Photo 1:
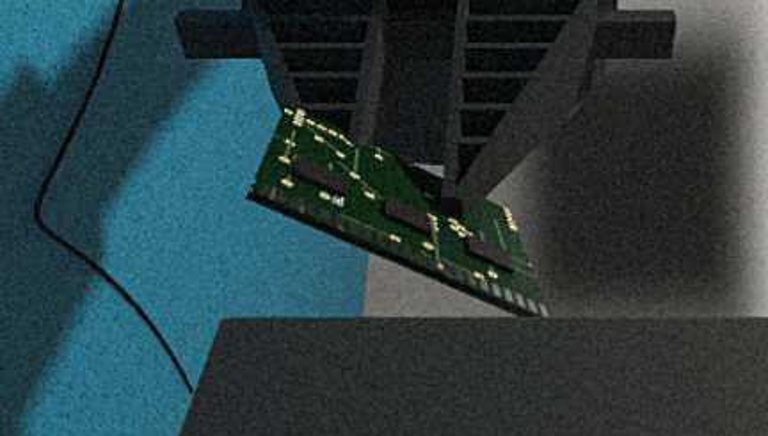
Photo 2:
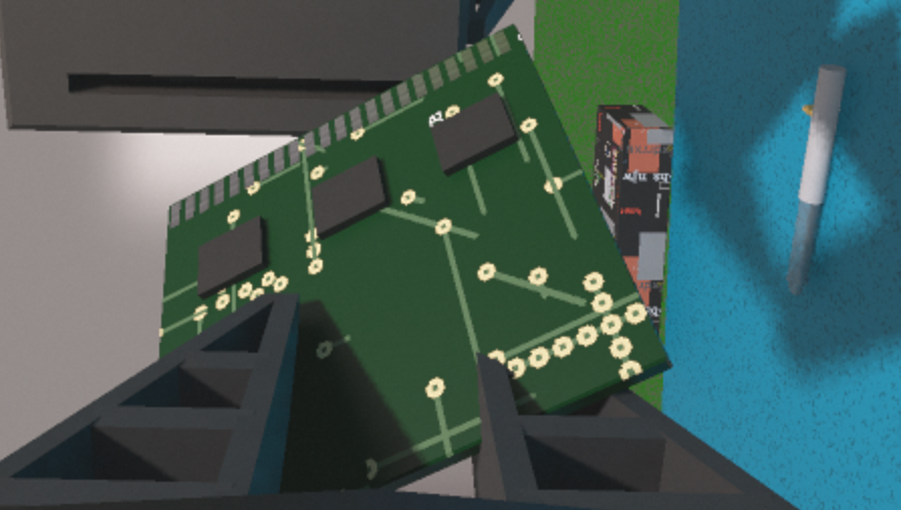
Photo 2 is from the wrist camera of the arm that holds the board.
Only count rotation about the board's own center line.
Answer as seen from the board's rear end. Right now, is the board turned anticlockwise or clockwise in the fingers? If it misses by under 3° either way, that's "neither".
anticlockwise

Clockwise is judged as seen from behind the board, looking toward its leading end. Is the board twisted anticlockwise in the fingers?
yes

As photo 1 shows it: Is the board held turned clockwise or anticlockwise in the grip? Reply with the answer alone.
clockwise

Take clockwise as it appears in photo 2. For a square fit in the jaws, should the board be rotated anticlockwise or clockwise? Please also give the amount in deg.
clockwise, 30°
